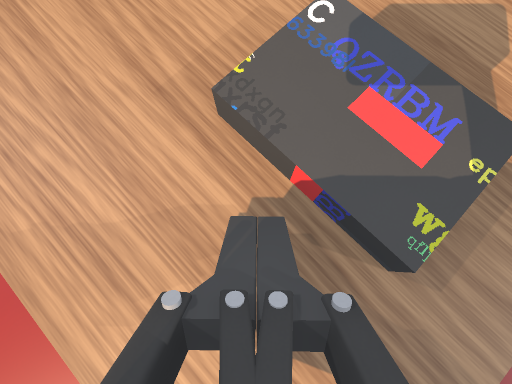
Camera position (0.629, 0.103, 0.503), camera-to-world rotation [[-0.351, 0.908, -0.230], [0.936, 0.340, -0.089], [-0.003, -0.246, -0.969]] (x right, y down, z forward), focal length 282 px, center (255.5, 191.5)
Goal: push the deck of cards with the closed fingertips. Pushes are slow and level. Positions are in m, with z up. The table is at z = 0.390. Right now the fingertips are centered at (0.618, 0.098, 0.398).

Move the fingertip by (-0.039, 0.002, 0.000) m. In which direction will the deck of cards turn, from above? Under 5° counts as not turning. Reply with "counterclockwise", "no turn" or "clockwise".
clockwise

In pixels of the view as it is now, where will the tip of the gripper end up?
(295, 140)

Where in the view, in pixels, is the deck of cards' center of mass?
(357, 123)

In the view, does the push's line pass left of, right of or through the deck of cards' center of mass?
Left of it

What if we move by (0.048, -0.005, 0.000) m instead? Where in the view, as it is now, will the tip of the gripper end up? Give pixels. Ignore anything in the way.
(193, 360)
